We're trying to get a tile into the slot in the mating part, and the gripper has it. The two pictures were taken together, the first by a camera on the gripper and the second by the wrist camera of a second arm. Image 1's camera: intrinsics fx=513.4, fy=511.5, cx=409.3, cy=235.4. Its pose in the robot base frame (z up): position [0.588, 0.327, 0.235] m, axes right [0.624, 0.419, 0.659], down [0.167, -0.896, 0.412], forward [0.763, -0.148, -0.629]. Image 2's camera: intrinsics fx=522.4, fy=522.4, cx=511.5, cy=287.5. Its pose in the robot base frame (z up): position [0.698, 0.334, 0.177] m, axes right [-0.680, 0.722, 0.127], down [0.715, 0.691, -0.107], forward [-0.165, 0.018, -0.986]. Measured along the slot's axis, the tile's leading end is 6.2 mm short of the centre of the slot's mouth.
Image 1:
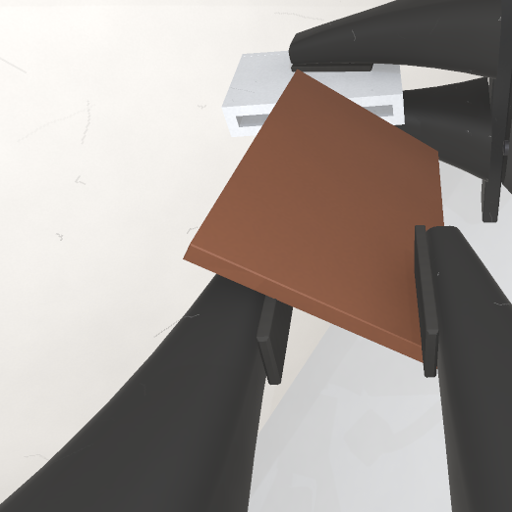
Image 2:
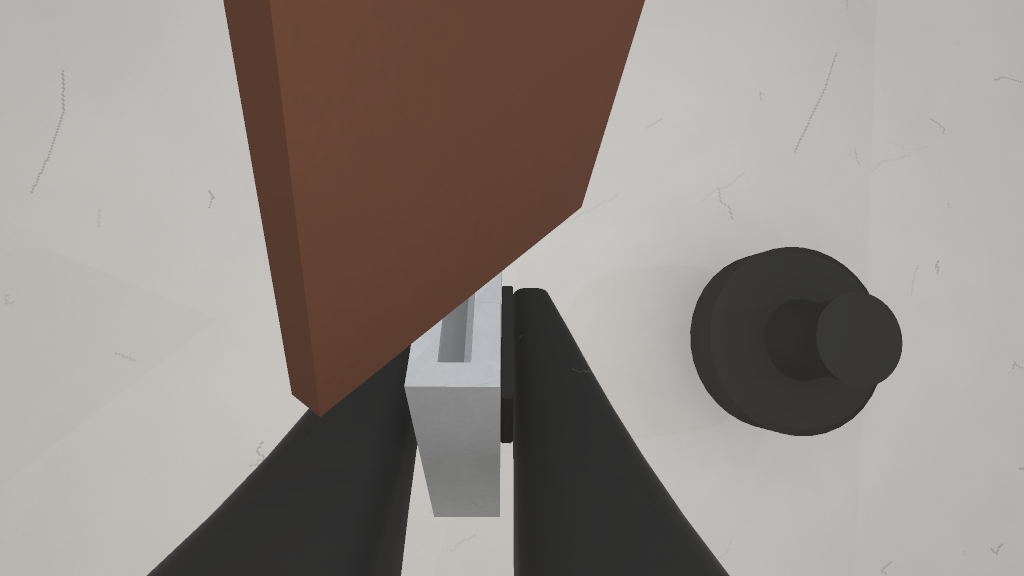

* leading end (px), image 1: x=368, y=116
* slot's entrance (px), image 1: x=315, y=116
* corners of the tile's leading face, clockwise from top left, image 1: x=297, y=68, x=438, y=151, x=431, y=159, x=292, y=79
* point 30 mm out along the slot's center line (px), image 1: x=307, y=175
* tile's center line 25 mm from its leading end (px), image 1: x=360, y=154
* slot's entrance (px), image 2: x=465, y=230
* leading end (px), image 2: x=473, y=278
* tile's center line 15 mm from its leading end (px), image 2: x=492, y=162
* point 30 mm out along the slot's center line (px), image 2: x=452, y=7
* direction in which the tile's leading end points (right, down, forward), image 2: [-0.17, 0.74, 0.65]
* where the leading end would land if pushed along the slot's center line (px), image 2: x=475, y=313
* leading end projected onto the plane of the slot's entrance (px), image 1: x=368, y=105

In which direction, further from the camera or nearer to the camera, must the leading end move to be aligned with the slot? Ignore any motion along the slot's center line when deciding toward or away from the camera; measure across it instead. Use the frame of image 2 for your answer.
further

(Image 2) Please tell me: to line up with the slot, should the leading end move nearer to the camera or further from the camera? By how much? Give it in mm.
16.4 mm further

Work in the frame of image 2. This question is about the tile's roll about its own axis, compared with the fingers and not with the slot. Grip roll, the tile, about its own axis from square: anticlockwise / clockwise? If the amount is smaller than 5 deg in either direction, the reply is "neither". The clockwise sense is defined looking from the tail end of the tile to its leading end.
clockwise

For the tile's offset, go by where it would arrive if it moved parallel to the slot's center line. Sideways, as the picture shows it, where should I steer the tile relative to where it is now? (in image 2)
Further left

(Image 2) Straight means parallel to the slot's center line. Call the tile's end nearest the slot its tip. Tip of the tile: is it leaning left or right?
Left.

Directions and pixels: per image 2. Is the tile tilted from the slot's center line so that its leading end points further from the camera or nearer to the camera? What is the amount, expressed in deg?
3 deg nearer

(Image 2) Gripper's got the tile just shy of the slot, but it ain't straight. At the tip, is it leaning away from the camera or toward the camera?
Toward

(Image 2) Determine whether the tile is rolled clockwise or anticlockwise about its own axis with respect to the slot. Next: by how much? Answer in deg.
35 deg clockwise

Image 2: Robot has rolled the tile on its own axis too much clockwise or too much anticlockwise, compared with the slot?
clockwise
